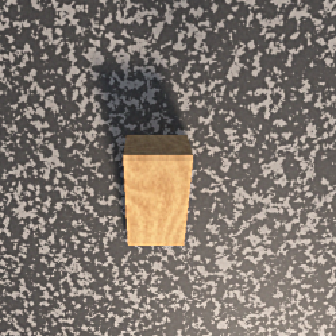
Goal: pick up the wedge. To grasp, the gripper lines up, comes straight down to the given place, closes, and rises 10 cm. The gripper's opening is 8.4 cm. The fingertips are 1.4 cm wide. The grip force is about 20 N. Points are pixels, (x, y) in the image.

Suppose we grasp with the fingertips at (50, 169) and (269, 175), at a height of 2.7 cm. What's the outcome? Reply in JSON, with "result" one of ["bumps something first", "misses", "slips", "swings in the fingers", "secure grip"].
{"result": "secure grip"}
